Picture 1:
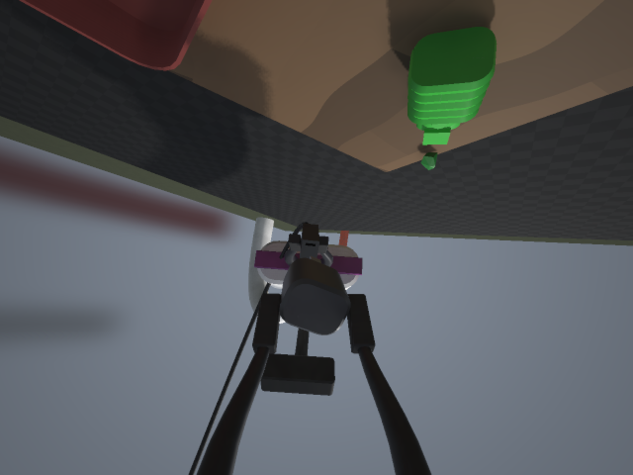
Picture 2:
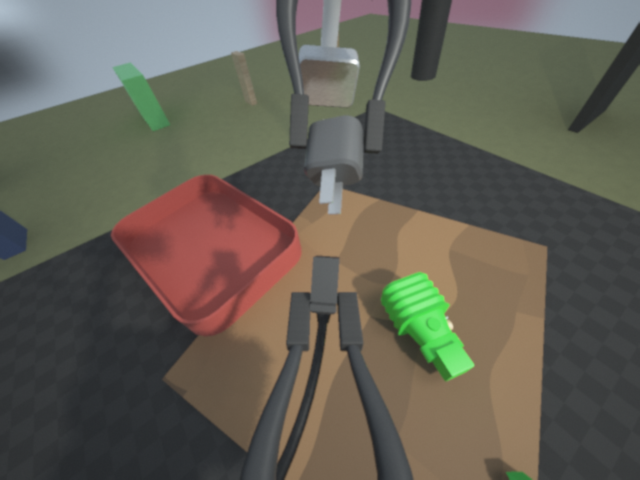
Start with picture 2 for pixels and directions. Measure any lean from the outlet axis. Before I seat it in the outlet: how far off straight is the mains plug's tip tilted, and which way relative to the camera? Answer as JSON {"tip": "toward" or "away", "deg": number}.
{"tip": "toward", "deg": 16}

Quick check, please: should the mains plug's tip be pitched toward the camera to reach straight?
No

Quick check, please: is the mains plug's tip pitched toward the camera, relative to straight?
Yes

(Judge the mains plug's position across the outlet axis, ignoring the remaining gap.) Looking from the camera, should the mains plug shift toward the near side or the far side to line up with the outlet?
Near side

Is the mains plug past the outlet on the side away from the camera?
Yes
